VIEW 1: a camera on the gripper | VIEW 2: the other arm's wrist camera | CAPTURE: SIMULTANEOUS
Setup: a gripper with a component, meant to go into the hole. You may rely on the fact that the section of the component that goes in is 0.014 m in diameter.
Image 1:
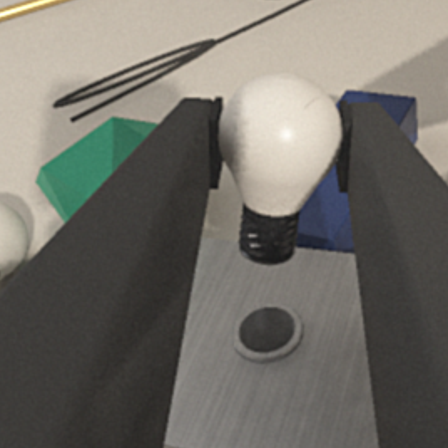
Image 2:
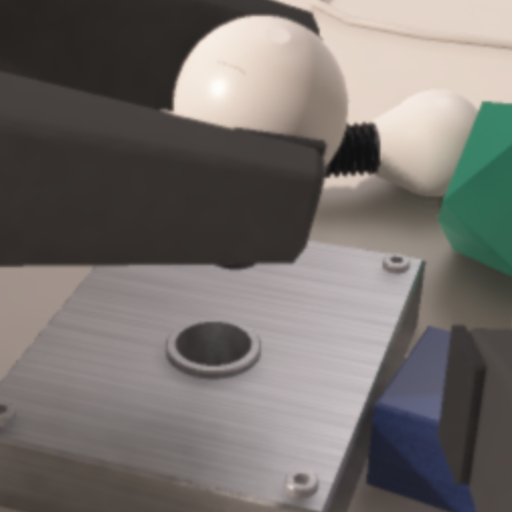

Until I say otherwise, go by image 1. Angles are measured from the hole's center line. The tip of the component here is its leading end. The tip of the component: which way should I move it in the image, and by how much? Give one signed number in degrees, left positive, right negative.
-16°
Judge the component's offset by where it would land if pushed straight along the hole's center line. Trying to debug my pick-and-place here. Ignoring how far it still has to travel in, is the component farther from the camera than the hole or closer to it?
Farther
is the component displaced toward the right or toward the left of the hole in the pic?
toward the right
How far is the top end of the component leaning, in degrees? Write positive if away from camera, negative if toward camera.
+6°
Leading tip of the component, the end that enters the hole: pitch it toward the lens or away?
Away
